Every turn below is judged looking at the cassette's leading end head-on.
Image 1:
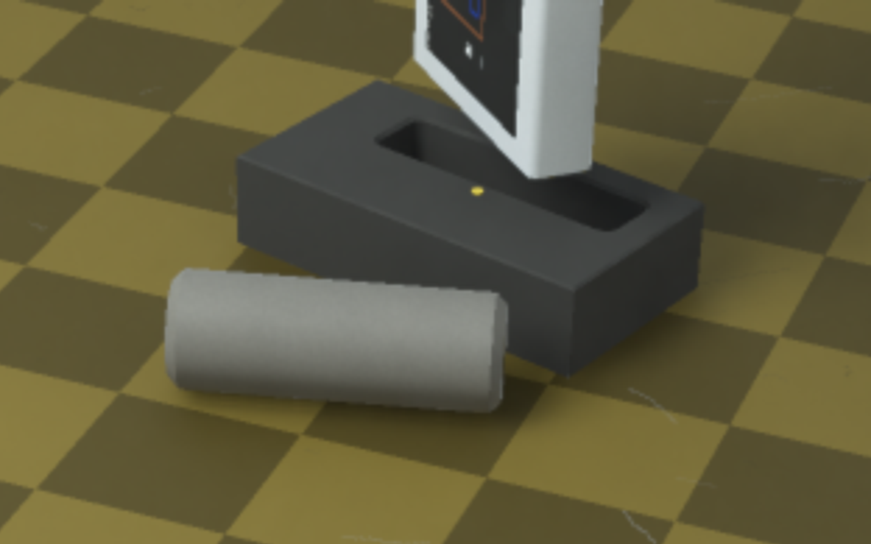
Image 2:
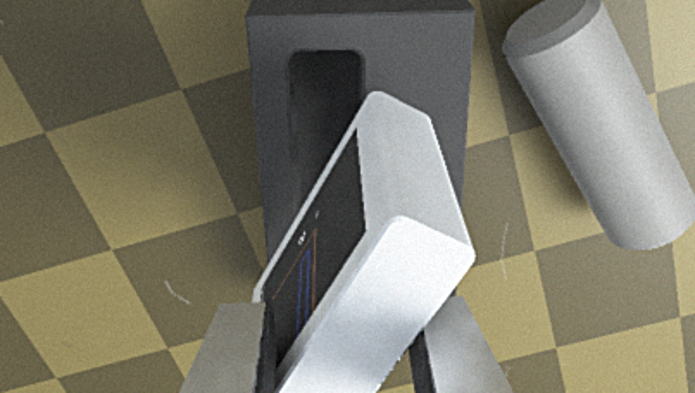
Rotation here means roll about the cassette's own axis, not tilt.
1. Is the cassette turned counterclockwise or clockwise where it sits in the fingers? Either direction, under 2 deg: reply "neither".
Counterclockwise
